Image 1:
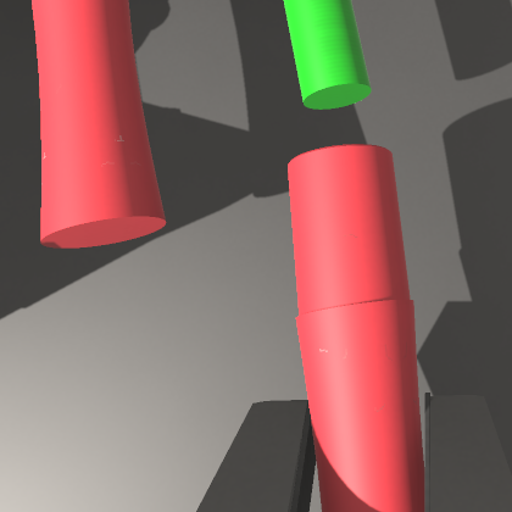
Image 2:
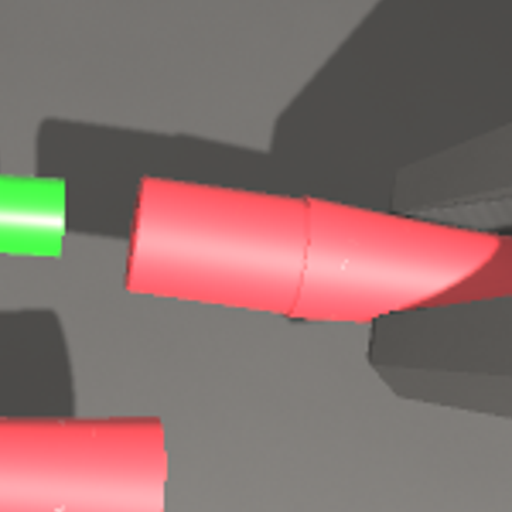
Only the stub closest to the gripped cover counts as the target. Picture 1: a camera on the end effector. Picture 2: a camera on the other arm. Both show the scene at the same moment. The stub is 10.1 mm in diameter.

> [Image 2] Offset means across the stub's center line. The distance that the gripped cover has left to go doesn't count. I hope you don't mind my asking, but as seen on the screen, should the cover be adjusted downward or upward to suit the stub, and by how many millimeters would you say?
Upward, 1.3 mm
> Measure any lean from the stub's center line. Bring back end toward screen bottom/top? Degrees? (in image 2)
Toward screen top, 4°
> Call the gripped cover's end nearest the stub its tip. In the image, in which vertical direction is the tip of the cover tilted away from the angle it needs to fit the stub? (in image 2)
Up
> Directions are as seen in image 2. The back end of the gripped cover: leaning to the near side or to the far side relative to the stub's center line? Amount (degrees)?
Near side, 4°
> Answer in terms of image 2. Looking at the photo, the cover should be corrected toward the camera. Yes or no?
No
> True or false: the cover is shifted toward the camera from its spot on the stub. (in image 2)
True
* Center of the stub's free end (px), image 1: (337, 96)
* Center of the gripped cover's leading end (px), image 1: (340, 159)
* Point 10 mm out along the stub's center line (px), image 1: (351, 161)
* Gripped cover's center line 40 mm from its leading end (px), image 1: (371, 463)
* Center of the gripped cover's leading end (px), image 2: (133, 232)
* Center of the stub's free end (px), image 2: (61, 217)
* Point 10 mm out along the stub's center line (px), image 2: (138, 223)
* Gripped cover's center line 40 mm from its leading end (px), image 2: (440, 277)
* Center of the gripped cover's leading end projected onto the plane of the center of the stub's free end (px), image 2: (61, 227)
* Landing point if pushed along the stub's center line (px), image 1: (328, 99)
